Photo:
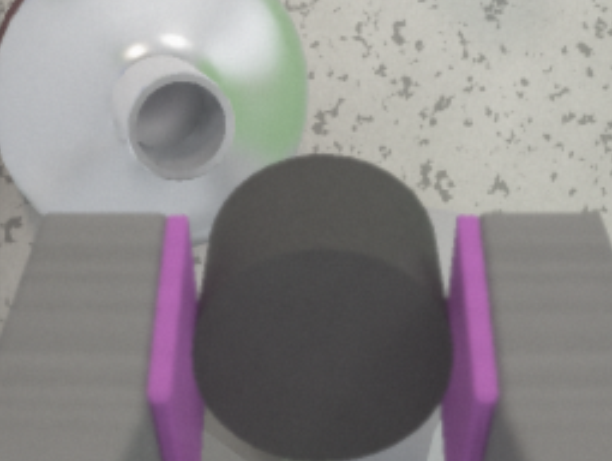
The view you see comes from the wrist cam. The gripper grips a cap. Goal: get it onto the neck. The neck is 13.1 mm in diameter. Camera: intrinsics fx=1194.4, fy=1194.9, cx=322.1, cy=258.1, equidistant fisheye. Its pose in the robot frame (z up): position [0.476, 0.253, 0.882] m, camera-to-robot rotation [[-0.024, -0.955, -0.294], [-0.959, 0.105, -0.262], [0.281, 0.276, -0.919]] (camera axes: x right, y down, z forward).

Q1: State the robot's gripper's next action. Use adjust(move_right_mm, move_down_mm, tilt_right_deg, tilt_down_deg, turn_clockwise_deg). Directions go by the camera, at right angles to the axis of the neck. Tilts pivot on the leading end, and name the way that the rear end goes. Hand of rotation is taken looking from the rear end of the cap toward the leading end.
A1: adjust(-3.2, -2.3, 16, -14, 0)

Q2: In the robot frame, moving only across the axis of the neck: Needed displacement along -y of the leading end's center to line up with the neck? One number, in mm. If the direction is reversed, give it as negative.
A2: -3

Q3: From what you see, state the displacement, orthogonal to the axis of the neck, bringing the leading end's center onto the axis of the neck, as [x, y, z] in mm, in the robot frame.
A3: [2.4, 3.2, 0.0]

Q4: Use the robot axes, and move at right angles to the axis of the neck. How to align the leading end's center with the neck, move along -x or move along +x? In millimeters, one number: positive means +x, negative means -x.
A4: 2

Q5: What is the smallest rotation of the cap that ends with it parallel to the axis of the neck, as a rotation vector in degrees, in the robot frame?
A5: [16, 14, 0]

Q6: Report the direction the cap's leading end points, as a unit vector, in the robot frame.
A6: [0.23, -0.28, -0.93]
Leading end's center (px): (322, 255)
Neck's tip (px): (181, 126)
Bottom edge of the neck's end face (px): (182, 181)
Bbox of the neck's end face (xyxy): [125, 71, 235, 181]
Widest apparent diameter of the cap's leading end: 228 px
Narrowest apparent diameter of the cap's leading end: 196 px
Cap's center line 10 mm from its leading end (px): (322, 325)
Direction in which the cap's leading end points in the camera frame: [0.00, -0.51, 0.86]
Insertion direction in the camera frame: [-0.28, -0.28, 0.92]
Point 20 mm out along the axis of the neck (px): (214, 160)

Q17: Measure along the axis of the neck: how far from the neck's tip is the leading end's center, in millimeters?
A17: Can't tell exactly when looking along the axis: probably 43 to 58 mm. A side view would help.
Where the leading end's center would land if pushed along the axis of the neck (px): (208, 144)
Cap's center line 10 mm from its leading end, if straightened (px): (361, 293)
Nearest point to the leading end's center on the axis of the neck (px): (283, 230)
